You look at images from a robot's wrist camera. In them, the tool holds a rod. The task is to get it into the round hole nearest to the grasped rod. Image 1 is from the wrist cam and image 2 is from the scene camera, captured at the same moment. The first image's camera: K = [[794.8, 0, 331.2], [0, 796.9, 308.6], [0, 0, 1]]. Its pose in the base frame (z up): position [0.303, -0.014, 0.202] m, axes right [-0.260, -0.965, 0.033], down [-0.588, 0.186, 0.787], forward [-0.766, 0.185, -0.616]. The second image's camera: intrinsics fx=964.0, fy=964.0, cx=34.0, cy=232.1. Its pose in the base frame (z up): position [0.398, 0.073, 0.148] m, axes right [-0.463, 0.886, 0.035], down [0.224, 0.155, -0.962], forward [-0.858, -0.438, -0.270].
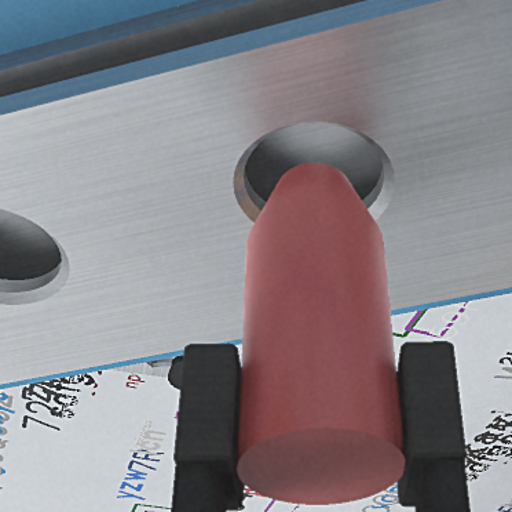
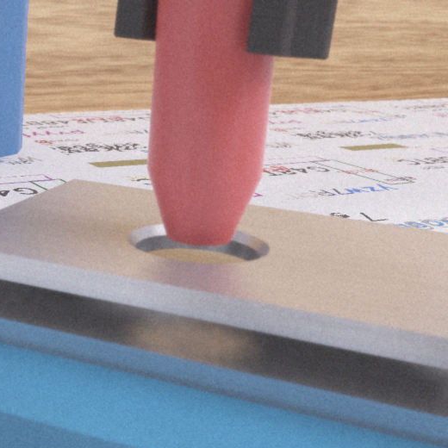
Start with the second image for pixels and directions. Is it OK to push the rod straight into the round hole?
Yes. It's lined up and straight, so guide it straight in.
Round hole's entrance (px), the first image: [314, 186]
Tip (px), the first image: [313, 190]
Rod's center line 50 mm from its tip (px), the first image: [320, 424]
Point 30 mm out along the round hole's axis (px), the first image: [318, 312]
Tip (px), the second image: [198, 237]
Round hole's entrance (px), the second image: [197, 242]
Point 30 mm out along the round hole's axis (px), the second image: [209, 104]
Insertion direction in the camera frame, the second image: [-0.04, 0.96, 0.27]
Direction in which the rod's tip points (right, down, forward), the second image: [-0.04, 0.96, 0.27]
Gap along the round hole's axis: 1 mm
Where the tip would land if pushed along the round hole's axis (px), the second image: [197, 242]
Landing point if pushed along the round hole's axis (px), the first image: [313, 186]

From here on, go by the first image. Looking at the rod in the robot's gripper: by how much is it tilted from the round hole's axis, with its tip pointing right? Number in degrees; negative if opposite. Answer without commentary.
0

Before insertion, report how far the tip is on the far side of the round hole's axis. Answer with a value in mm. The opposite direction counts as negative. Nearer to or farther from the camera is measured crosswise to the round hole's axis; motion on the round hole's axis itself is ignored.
0
